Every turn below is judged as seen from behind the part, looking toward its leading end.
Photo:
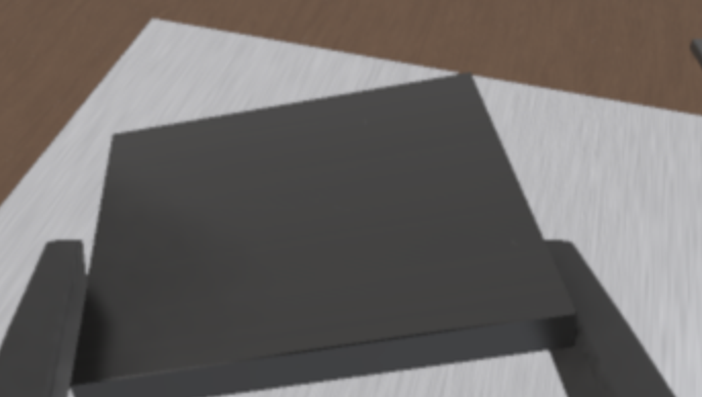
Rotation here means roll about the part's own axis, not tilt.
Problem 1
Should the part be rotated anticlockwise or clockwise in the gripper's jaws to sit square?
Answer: Clockwise
